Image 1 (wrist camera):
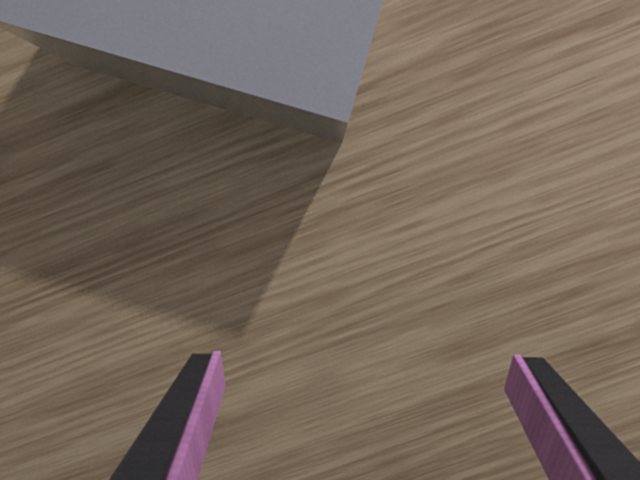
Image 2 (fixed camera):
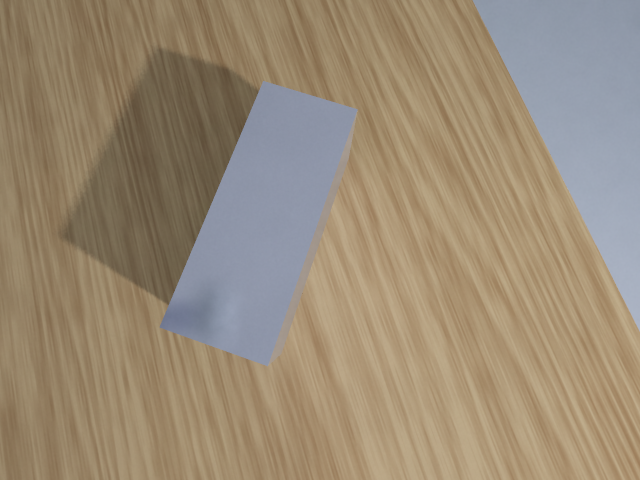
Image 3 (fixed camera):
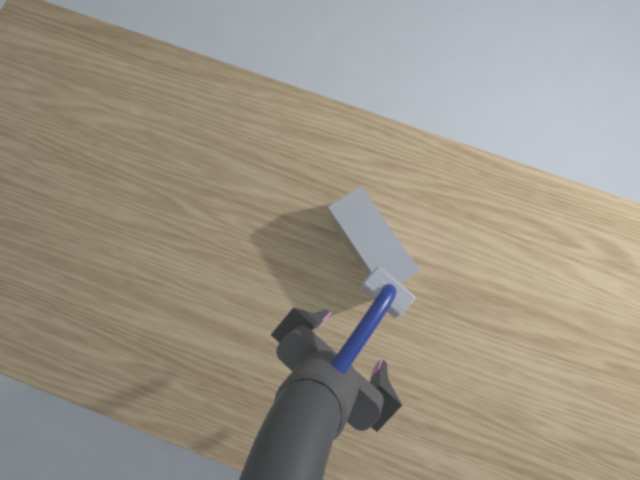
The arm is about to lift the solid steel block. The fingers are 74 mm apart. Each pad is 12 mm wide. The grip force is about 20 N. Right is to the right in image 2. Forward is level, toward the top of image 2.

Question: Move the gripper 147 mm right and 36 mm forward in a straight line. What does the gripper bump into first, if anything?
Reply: Nothing
